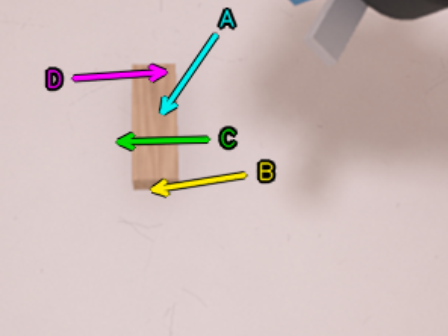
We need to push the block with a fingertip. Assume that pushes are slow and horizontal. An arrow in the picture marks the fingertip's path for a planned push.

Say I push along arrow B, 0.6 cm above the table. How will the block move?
It slides, and turns clockwise by about 25° (seen from above).
